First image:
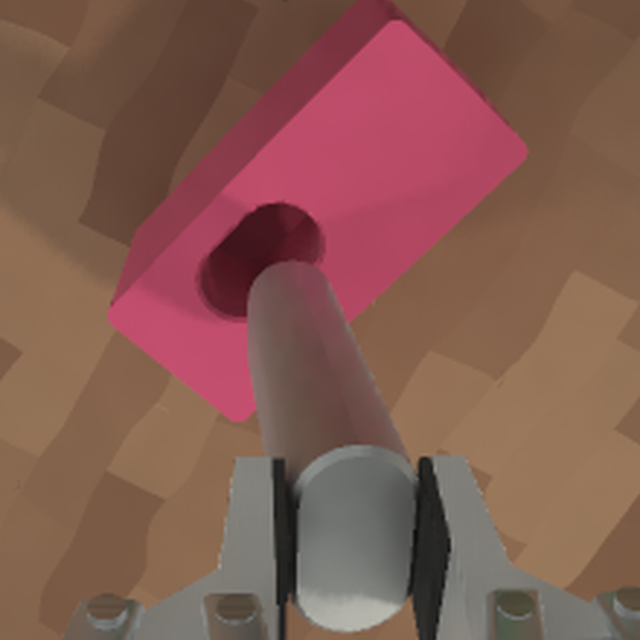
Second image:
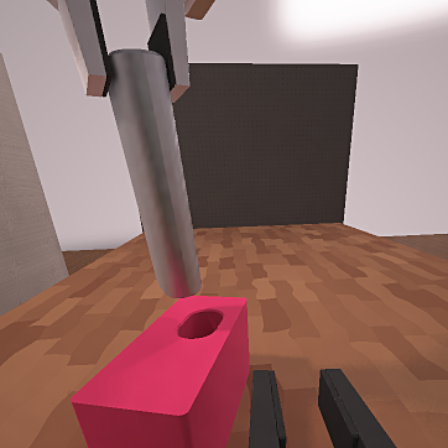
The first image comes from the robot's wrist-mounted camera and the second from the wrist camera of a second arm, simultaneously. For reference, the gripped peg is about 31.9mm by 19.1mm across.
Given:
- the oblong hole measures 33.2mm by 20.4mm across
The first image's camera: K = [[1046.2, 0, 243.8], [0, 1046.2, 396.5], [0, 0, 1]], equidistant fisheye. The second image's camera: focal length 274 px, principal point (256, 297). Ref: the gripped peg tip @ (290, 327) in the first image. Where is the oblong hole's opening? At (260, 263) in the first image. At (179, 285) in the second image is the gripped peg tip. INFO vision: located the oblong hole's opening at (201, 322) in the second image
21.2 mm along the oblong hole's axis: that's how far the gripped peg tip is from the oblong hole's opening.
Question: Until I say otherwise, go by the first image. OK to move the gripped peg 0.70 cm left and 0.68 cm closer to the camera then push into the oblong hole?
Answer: Not yet. Tilt the gripped peg's tail end 5° left and 6° farther from the camera, pivoting on its tip. Twist it 42° clockwise, as seen from its tail end. Then make that move, and slide it straight in.
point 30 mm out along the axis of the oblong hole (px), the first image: (257, 316)
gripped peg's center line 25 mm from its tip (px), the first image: (302, 370)
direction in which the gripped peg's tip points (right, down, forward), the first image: [-0.06, -0.40, 0.91]
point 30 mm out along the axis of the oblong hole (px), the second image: (195, 270)
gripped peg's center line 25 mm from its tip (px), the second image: (169, 240)
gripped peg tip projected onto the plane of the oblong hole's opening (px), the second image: (184, 320)
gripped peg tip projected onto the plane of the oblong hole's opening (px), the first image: (289, 289)
